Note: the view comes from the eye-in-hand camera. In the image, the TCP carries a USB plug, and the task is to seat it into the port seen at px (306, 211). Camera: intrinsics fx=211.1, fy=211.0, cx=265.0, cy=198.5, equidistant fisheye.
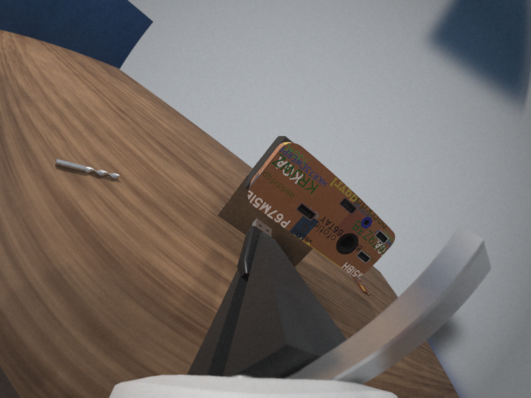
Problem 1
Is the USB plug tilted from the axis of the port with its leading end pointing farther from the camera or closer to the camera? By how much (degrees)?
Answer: Can't tell exactly from this view: somewhere between 16.0° closer and 12.0° farther. I'd look again from closer, or from another side.
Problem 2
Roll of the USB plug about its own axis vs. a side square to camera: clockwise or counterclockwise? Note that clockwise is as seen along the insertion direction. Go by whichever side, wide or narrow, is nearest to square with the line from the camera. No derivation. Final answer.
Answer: clockwise
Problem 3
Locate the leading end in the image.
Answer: (262, 225)
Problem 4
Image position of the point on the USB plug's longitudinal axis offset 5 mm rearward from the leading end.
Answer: (261, 230)
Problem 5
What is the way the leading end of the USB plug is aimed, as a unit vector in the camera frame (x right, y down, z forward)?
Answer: [0.07, -0.38, 0.92]
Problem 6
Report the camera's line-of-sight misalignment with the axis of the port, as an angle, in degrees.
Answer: 23.3°
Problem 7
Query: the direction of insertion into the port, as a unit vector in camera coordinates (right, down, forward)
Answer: [-0.01, -0.29, 0.96]
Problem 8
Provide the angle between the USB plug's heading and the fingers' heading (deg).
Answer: 7.3°
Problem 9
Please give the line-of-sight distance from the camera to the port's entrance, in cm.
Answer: 14.1 cm
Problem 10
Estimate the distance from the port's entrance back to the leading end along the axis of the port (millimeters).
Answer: 9.6 mm
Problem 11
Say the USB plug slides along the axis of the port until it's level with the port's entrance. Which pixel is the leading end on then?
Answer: (262, 220)
